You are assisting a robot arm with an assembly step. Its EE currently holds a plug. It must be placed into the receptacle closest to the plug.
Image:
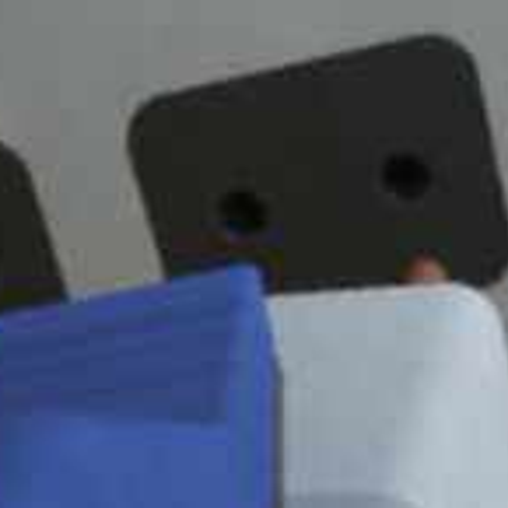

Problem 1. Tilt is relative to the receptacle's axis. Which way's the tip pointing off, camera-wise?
Away from the camera.

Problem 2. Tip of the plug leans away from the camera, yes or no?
Yes

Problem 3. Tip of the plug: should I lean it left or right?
Left.
